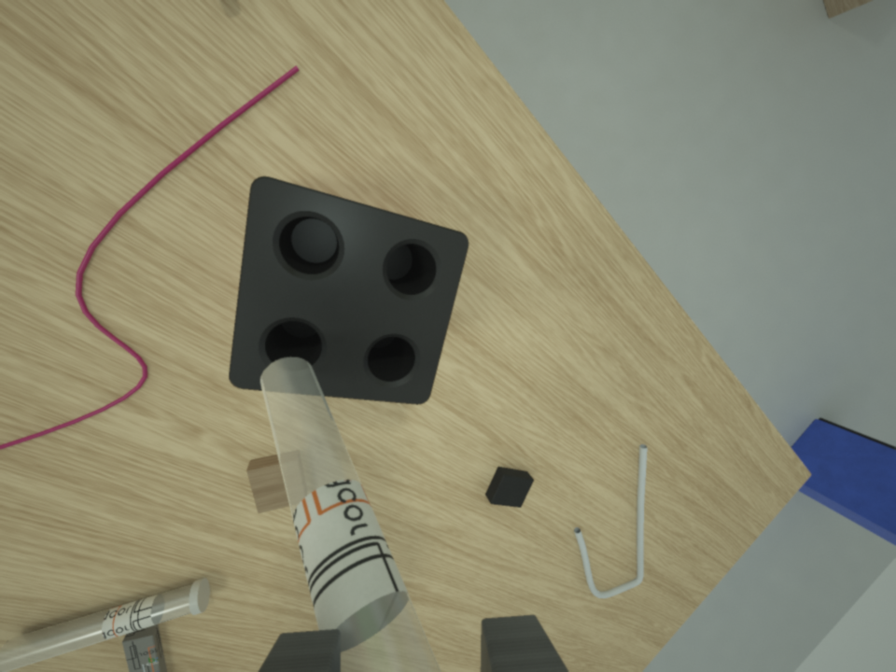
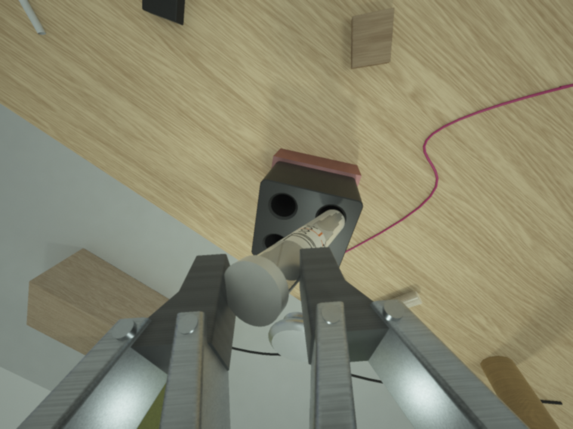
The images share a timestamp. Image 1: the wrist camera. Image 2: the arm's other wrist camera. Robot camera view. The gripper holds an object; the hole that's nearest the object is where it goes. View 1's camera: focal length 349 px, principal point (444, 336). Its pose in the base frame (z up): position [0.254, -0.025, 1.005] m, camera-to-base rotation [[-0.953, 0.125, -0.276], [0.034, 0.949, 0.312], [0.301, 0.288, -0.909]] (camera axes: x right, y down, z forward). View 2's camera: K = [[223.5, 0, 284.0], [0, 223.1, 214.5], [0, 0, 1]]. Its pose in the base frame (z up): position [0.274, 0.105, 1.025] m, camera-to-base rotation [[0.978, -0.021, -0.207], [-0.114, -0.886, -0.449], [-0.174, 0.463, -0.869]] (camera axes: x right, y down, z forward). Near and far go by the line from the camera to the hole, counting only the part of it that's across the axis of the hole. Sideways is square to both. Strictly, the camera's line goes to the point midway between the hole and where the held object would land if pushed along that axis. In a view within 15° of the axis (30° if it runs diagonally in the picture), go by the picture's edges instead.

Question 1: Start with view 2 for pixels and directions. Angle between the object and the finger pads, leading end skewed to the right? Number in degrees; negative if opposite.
+26.3
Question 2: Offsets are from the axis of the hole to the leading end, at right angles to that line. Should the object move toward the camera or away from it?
away
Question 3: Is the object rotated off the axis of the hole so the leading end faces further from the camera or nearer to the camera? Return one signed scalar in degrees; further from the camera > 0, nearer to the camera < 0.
+17.5
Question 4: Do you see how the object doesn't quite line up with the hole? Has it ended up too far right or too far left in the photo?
It's ended up too far right.
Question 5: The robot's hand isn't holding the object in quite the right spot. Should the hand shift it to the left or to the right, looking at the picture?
It should shift it to the left.
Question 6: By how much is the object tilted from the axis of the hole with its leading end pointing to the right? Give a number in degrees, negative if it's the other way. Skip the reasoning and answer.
+13.2
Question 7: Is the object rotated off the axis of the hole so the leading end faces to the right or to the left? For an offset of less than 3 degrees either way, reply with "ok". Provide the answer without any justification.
right
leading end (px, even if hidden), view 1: (287, 375)
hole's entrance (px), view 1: (293, 348)
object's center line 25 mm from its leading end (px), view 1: (303, 425)
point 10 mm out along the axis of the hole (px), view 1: (291, 356)
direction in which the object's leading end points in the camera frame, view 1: [-0.51, -0.52, 0.69]
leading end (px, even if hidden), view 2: (332, 221)
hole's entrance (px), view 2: (330, 218)
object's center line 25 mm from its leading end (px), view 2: (323, 229)
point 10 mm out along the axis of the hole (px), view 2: (330, 224)
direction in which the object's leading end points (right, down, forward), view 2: [0.42, -0.18, 0.89]
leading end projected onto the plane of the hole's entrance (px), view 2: (332, 212)
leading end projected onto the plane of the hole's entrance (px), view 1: (291, 361)
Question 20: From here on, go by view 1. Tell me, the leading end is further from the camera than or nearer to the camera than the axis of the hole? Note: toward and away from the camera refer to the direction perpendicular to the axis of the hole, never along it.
further
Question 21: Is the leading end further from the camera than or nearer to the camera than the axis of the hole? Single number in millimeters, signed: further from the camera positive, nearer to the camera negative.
+6
